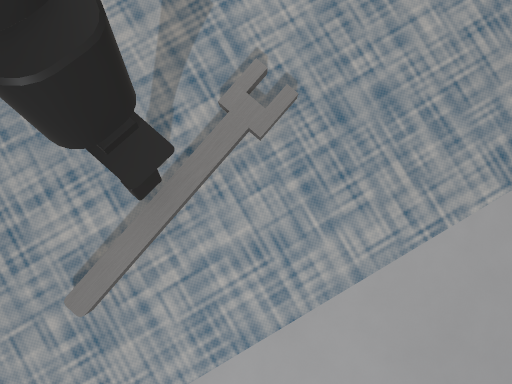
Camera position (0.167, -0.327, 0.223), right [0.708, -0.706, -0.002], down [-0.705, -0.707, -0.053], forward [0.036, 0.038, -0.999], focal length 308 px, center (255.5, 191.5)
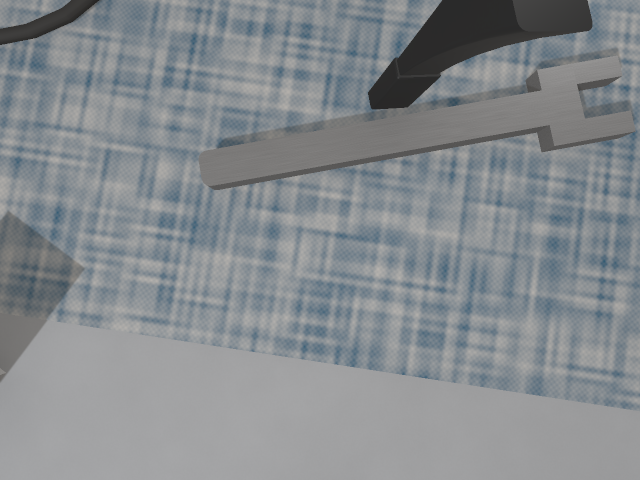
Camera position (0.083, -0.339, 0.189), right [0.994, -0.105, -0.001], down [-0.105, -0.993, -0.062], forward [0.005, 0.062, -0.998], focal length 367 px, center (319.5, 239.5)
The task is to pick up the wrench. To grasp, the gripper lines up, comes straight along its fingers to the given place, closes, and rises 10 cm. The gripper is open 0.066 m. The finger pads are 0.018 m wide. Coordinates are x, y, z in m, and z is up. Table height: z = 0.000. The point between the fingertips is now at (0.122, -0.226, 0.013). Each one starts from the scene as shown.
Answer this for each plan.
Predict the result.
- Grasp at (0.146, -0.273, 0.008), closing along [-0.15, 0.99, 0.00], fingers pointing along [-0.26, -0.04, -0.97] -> It's held firmly, and lifts cleanly.
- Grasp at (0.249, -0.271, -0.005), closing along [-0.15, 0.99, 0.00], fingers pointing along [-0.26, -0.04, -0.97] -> A finger hits the table on the way in.
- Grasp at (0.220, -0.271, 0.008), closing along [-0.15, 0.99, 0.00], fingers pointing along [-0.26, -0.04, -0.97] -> It swings in the fingers, since they grip too far from its center of mass.
